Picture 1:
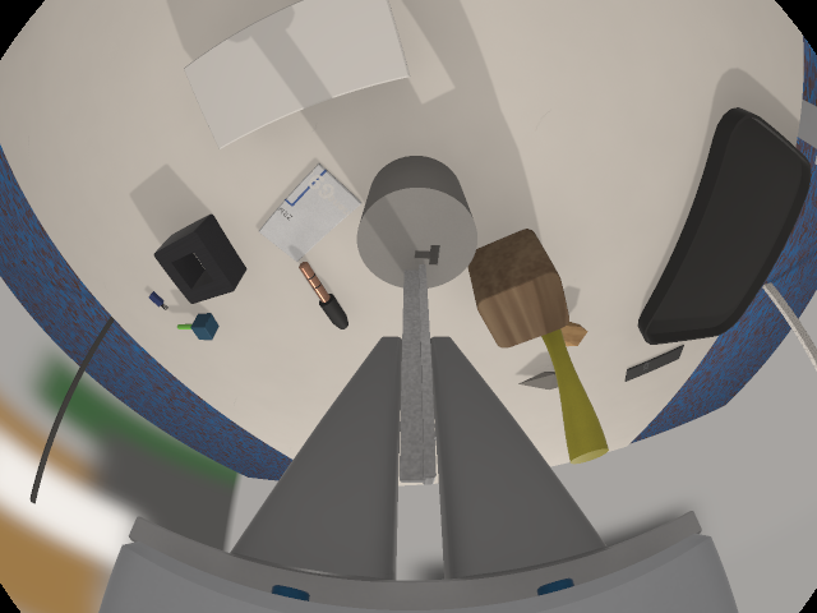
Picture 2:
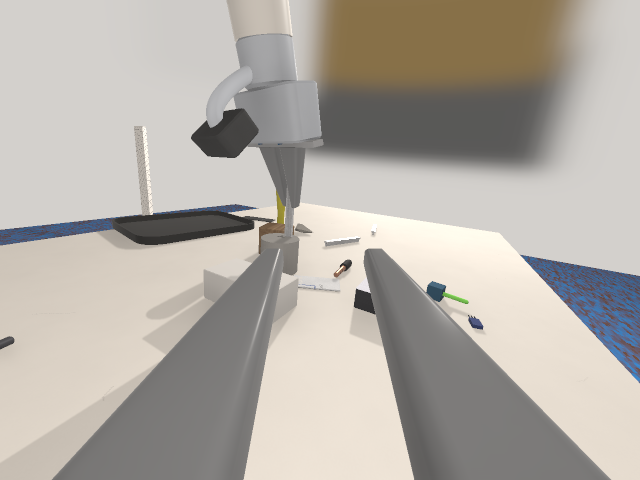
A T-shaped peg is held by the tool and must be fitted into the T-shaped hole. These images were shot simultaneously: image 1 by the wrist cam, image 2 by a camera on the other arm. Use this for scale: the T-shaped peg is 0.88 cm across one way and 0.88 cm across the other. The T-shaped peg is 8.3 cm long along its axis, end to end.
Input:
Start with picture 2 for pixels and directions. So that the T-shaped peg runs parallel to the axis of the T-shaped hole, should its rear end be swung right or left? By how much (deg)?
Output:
0 deg

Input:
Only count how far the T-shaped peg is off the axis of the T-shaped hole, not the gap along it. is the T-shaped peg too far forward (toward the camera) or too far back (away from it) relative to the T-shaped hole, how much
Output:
too far back, 2.1 mm

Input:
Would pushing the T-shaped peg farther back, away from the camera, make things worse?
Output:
Yes

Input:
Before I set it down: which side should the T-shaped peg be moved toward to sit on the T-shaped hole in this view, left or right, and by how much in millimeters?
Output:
Left, 9.5 millimeters

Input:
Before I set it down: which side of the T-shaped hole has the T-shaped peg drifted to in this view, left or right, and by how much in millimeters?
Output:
Right, 9.5 millimeters
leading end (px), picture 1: [414, 271]
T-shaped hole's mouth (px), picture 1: [426, 255]
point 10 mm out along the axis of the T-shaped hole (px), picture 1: [428, 270]
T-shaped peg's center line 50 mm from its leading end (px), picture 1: [416, 374]
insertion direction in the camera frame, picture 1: [0.00, -0.73, 0.68]
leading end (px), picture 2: [289, 236]
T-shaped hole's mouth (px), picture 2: [281, 236]
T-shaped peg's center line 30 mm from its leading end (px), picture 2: [290, 213]
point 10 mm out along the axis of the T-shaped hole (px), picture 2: [282, 228]
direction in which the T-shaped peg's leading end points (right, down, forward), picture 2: [-0.08, 0.96, 0.25]
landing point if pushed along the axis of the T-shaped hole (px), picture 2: [289, 236]
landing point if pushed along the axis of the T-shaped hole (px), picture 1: [414, 271]

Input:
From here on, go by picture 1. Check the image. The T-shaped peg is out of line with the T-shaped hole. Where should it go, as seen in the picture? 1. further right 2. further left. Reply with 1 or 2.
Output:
1

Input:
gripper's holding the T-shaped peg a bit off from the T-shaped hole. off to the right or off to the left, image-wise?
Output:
to the left
